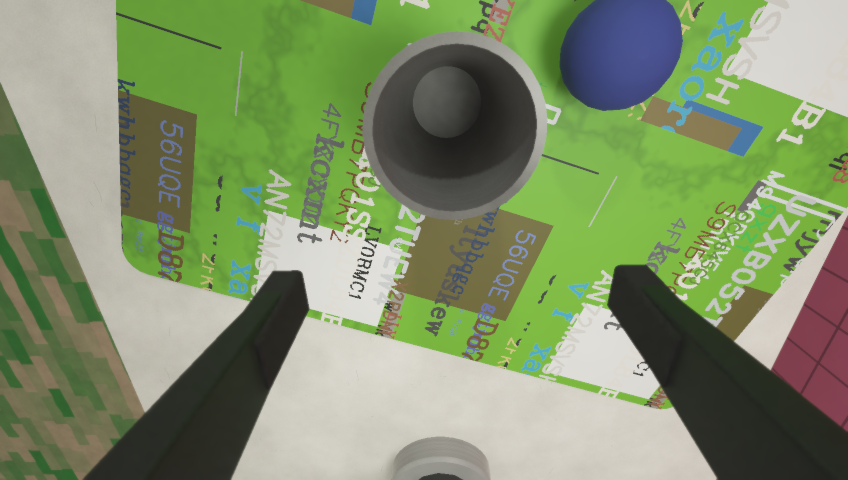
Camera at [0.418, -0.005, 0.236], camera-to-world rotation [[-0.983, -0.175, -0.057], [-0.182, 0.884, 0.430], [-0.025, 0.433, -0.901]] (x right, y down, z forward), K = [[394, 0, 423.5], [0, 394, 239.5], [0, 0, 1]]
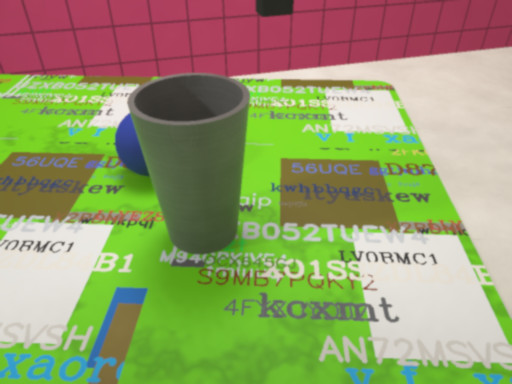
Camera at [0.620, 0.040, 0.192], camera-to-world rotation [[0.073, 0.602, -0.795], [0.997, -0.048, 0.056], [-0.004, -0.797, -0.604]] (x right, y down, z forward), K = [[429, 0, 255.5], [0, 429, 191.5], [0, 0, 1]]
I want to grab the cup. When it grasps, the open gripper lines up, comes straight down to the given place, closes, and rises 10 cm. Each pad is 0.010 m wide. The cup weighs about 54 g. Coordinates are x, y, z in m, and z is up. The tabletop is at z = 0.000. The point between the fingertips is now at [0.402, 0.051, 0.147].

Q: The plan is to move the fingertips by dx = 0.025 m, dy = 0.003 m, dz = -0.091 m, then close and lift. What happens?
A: A finger hits the cup on the way in.
